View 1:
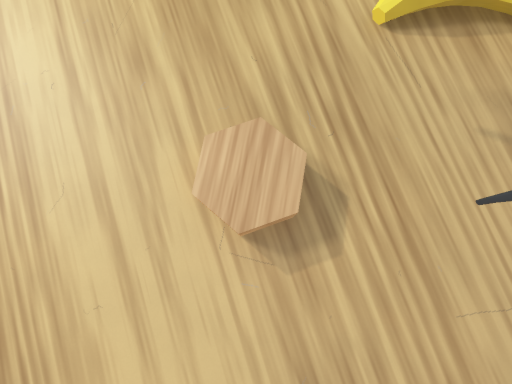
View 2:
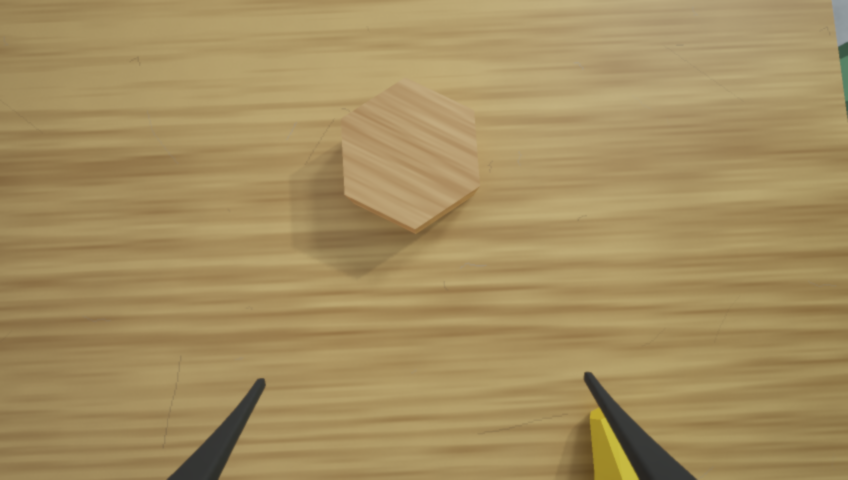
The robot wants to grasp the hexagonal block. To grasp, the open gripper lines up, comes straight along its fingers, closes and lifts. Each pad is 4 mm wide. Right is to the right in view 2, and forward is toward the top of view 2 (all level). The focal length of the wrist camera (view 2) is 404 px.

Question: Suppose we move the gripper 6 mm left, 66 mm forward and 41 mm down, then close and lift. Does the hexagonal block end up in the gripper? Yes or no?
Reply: No

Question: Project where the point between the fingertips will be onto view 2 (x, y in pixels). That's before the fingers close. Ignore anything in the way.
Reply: (410, 204)

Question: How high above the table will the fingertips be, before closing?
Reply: 15 mm

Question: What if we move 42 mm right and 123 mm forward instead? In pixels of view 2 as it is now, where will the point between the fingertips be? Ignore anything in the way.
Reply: (542, 27)

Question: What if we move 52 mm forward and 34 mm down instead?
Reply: (424, 234)

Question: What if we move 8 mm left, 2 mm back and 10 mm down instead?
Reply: (403, 377)

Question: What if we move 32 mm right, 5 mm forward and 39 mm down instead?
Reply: (499, 343)
